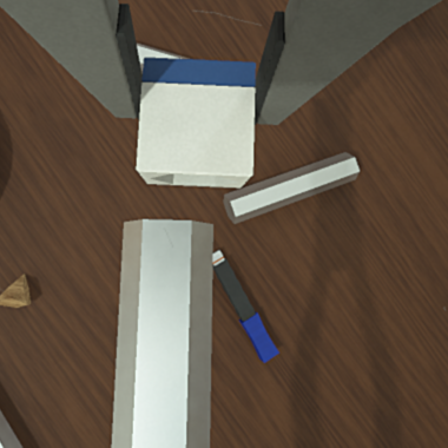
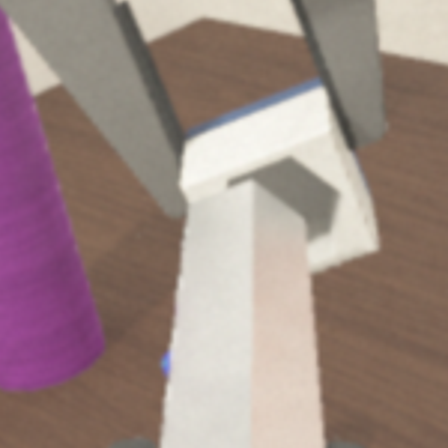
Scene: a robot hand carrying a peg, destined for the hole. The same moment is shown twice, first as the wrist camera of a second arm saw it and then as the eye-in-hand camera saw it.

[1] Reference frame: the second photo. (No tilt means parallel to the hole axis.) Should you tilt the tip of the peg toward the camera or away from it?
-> toward
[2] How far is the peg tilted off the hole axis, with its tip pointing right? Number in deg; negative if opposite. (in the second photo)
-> 0
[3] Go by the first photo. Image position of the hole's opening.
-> [194, 180]
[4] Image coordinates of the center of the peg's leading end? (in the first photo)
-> [168, 223]
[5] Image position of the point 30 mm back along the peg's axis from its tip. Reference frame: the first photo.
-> [163, 375]
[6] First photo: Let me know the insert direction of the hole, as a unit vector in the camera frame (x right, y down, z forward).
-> [0.04, -0.99, 0.16]
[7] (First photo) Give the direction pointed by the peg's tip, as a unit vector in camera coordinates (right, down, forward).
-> [0.02, -0.98, 0.20]
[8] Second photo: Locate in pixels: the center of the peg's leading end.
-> [242, 242]
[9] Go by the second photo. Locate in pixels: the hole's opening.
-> [281, 218]
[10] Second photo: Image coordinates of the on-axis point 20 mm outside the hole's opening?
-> [282, 277]
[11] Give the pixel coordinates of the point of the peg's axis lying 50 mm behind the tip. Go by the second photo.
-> [239, 408]
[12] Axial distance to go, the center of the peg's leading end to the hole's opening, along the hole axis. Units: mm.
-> 9.6 mm
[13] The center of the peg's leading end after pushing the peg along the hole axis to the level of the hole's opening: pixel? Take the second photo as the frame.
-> [243, 215]
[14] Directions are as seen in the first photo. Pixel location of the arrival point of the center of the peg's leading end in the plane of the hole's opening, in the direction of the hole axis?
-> [171, 178]
